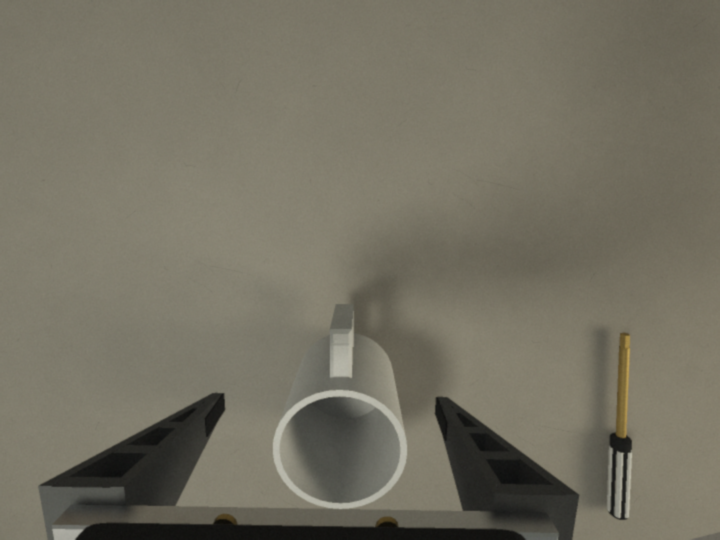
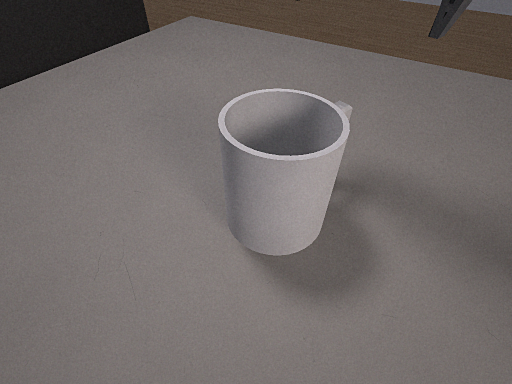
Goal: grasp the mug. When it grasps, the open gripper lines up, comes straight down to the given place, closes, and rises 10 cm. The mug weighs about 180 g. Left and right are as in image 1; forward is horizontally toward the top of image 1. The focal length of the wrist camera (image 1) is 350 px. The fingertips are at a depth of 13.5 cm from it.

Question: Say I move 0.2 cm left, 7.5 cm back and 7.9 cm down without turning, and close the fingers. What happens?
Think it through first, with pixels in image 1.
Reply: Open fingertips: (276, 439) and (401, 441)
Their height above the table: 4.3 cm
Way in: clear.
The fingers overlap it by 3.7 cm from their tips.
Width at the pads: 6.3 cm
Once gripped, the pads press on it about 20° from head-on.
Weight: about 180 g
Center of mass: (343, 394), 2.8 cm horizontally from the middle of where it's gripped
The pads can hold that.
Answer: It's held firmly, and lifts cleanly.

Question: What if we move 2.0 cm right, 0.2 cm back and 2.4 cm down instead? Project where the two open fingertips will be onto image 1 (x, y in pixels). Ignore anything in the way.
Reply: (290, 375) and (468, 378)
